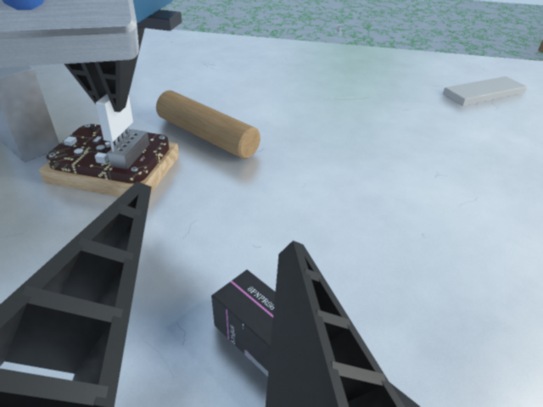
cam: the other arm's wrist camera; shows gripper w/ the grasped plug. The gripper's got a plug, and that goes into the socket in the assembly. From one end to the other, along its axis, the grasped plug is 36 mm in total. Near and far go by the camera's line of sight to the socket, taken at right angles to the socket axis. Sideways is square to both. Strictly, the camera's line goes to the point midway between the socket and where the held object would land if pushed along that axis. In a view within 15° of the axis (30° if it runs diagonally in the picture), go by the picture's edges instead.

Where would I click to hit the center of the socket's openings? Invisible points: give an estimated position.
(128,141)
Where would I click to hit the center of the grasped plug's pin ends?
(121,143)
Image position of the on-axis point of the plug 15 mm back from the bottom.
(117,123)
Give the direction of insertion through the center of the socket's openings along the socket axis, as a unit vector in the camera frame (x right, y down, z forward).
[-0.03, 0.77, 0.64]
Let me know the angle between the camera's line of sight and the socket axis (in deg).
60
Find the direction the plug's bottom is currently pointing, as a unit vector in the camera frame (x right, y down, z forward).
[-0.07, 0.76, 0.65]
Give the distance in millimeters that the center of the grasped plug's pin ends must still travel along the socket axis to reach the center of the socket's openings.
0.2 mm
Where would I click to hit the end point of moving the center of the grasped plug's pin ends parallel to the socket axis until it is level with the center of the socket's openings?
(121,143)
